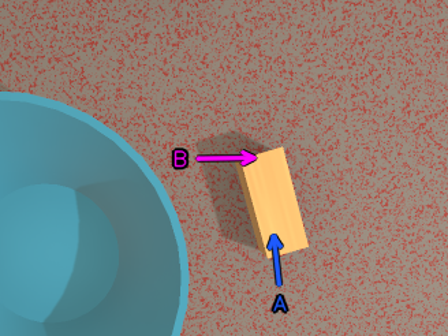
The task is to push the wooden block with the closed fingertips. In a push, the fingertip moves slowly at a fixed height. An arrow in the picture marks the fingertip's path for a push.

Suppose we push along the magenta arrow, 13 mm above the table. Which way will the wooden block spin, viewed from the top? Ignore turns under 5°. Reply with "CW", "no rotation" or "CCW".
CW
